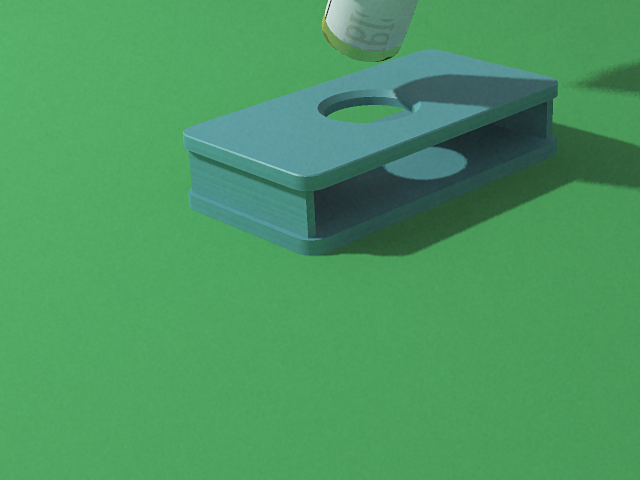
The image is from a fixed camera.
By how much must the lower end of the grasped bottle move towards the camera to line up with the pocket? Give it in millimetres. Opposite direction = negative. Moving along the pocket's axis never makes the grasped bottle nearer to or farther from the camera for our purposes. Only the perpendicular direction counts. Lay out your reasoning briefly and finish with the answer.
Lower end at (360, 37), pocket at (369, 105)
Gap along the axis ≈ 17.2 mm
Pushed straight in, it lands at (362, 88)
Its miss has a component of 17.0 px further from the camera
Scale that way ≈ 1.0 px/mm
Offset = 17.0 / 1.0 = 17.0 mm
Answer: 17.0

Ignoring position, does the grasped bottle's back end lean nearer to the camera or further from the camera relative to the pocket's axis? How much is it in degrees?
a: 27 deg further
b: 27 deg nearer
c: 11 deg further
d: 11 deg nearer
b

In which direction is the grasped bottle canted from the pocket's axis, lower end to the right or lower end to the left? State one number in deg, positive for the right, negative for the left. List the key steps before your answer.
Lower end at (360, 37)
10 mm back along its center line: (368, 13)
If it were straight, that would be at (359, 6)
The difference has a component of 8.7 px to the right
At about 3.18 px/mm, that's 8.7 / 3.18 = 2.7 mm
Its back end leans asin(2.7 / 10) = 16° that way, so its lower end points to the left
Answer: -16
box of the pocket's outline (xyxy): [323, 91, 414, 120]
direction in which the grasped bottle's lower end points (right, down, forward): [-0.22, 0.62, 0.75]
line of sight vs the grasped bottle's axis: 49 deg
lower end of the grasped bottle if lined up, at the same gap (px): (367, 52)
